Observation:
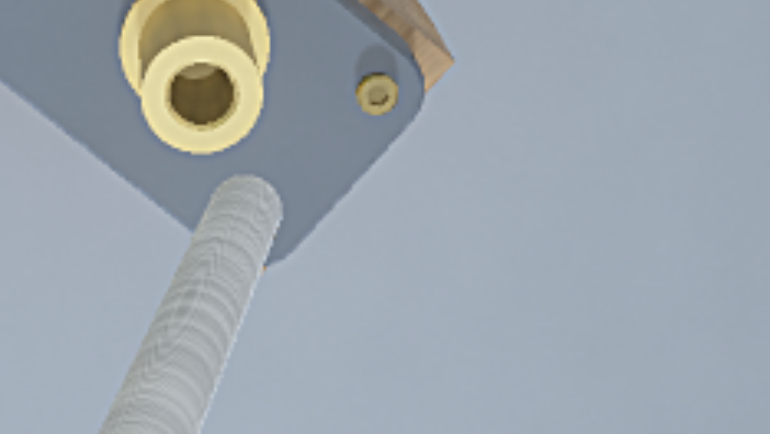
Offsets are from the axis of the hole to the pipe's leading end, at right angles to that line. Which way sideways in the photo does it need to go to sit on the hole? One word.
left

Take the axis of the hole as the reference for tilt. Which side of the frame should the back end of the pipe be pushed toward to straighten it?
Right

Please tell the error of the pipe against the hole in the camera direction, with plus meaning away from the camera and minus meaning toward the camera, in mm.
+0.8 mm

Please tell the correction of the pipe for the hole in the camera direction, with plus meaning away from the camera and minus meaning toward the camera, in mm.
-0.8 mm
